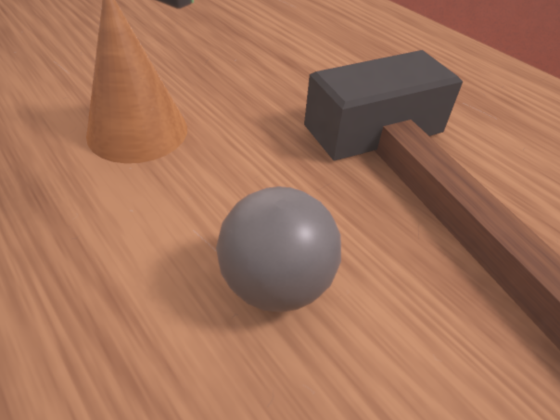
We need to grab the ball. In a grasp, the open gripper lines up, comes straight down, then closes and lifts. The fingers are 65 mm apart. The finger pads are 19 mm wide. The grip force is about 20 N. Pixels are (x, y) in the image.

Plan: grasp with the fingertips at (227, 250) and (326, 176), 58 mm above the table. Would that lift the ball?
No
